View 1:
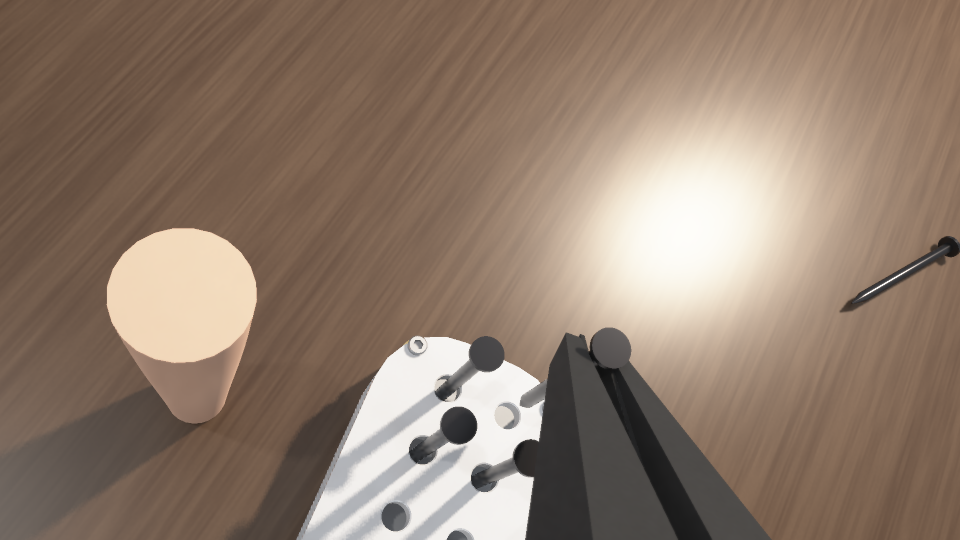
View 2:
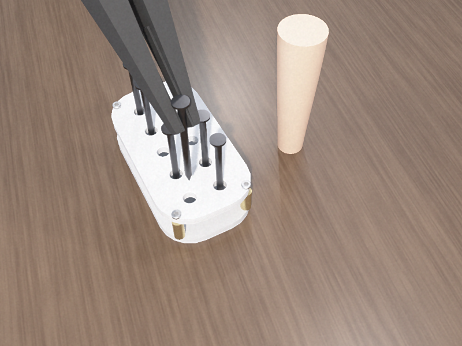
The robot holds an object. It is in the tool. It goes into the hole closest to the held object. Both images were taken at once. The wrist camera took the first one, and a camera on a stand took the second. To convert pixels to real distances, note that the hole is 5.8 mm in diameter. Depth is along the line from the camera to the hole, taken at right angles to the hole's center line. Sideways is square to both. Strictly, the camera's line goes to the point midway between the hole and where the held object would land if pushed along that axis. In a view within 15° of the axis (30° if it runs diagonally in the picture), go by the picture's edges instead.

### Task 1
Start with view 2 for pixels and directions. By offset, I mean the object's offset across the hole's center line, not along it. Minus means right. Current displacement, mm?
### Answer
-0.7 mm
